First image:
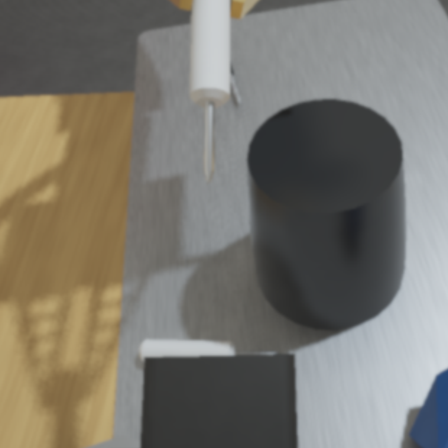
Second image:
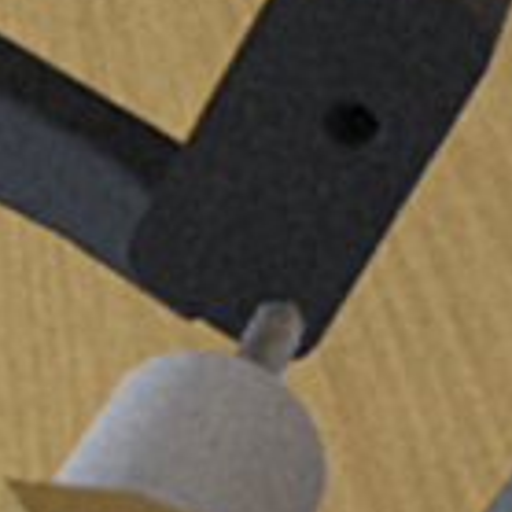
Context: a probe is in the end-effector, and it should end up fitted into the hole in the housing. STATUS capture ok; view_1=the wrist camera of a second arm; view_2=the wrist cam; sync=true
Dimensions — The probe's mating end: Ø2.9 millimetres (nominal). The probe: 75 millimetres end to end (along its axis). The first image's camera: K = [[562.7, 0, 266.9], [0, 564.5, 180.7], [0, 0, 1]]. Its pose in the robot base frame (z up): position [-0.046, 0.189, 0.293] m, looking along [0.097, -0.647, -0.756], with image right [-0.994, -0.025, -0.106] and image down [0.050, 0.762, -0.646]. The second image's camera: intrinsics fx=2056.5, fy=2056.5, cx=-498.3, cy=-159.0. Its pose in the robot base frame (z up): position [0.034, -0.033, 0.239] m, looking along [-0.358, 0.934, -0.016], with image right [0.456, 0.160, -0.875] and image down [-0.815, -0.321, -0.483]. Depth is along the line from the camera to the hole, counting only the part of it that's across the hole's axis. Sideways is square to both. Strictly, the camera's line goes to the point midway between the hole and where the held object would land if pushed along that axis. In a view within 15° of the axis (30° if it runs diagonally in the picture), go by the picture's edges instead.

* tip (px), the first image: [208, 185]
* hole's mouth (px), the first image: [204, 355]
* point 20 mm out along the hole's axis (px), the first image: [205, 274]
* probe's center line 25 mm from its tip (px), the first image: [209, 102]
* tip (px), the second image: [289, 303]
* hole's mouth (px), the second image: [354, 127]
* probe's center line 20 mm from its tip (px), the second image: [234, 409]
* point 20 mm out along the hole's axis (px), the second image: [320, 187]
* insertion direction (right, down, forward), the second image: [0.49, -0.11, 0.87]
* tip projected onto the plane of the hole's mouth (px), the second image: [373, 142]
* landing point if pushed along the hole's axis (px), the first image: [206, 355]

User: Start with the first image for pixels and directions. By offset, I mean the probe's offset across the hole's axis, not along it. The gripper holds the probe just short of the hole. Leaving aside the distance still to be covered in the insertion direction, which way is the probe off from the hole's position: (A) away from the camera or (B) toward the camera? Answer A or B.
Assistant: A

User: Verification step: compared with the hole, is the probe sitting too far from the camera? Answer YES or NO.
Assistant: YES

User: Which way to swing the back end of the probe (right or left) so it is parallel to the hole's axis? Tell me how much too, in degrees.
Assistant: 0°

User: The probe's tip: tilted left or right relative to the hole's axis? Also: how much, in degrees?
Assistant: 0°

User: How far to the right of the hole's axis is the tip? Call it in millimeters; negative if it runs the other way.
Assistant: 1

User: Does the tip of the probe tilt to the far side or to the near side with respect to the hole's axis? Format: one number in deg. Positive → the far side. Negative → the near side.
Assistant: 0

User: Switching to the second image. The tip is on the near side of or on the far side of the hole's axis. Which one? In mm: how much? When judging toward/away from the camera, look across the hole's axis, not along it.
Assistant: 0 mm

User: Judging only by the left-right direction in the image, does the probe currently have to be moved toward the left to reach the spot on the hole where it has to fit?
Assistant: Yes

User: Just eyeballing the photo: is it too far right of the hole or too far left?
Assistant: It's too far right.
